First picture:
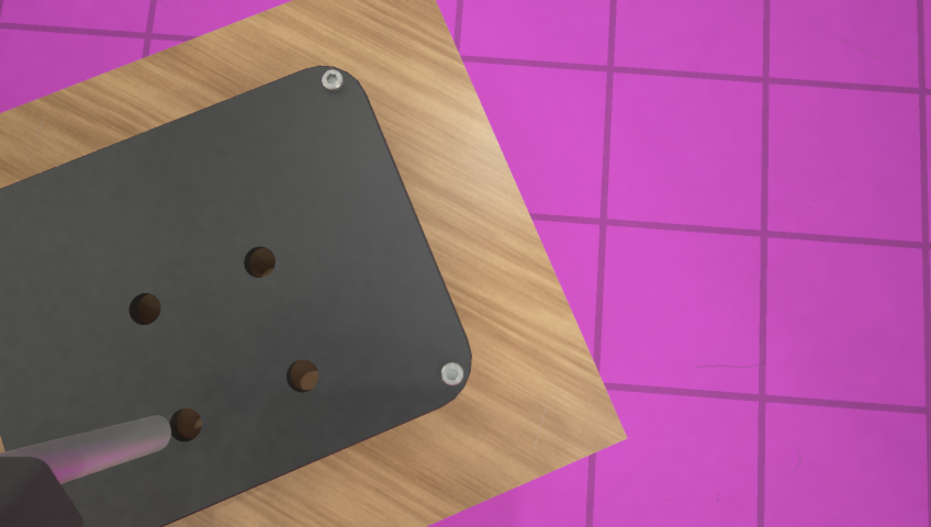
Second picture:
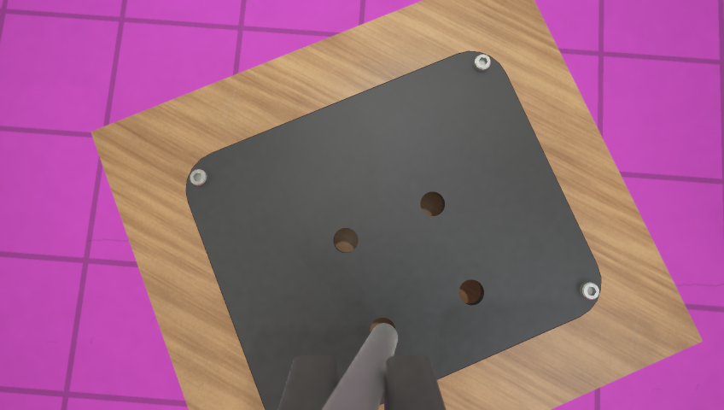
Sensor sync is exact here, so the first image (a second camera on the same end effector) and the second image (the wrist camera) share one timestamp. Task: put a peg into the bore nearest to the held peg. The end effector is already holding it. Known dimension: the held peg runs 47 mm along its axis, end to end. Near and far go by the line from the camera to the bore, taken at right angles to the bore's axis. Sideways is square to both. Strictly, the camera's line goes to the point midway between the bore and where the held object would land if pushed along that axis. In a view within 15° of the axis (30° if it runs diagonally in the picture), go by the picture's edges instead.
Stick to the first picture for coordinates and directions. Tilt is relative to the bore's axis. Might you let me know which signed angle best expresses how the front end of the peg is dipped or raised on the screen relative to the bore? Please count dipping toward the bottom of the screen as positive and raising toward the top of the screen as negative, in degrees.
+6°
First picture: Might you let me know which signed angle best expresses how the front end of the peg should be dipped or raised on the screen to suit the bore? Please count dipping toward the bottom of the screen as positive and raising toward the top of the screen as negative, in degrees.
-6°
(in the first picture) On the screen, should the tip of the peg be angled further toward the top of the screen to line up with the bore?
Yes
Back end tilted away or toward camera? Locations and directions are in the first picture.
away
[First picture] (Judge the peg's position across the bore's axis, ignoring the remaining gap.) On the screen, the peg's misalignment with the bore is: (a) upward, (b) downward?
(a) upward
